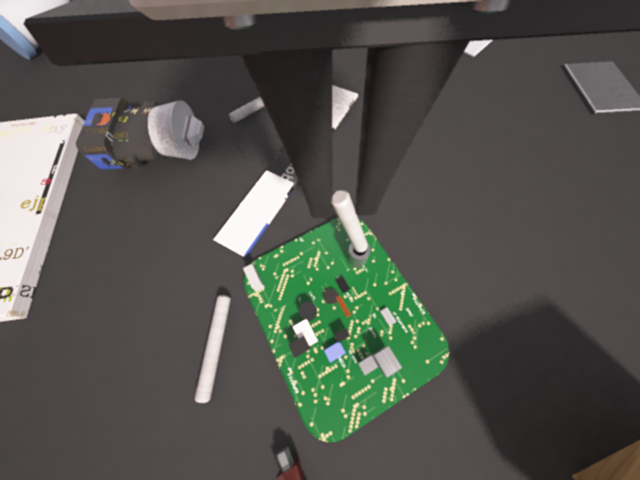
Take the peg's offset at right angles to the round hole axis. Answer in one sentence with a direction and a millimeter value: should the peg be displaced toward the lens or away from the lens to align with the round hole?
It should be displaced 1.2 mm toward the lens.
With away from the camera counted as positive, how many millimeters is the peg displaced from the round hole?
1.2 mm
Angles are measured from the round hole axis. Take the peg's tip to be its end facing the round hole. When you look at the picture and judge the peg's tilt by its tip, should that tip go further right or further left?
The tip should go further left.
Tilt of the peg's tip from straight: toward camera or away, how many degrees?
Away, 6°
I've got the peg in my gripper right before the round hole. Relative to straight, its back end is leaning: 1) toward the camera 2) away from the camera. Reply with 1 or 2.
1
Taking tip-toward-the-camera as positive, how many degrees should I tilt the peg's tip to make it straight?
6 degrees
